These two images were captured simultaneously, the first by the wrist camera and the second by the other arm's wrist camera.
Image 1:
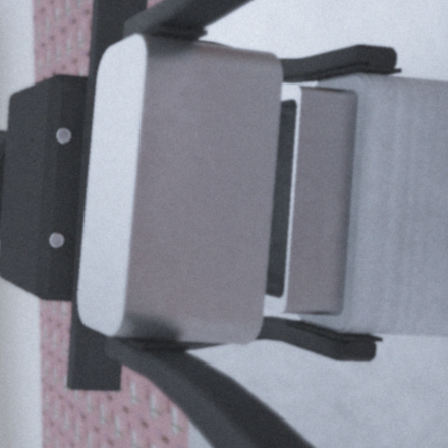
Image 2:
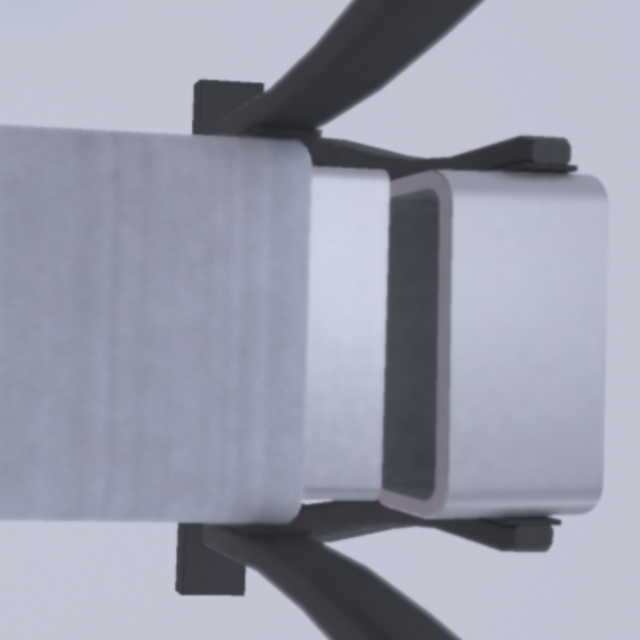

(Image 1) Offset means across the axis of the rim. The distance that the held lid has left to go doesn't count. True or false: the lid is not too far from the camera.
True
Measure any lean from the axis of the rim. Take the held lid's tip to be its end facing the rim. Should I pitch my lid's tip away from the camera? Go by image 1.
No.
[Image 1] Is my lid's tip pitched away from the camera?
Yes.
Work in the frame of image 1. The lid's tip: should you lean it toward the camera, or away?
toward
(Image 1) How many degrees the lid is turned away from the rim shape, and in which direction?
2° counterclockwise
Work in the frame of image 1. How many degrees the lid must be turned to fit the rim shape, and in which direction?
2° clockwise
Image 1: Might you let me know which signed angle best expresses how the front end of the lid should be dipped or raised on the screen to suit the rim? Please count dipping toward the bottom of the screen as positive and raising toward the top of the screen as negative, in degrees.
-2°
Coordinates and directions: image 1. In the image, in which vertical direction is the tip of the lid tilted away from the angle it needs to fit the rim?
Down
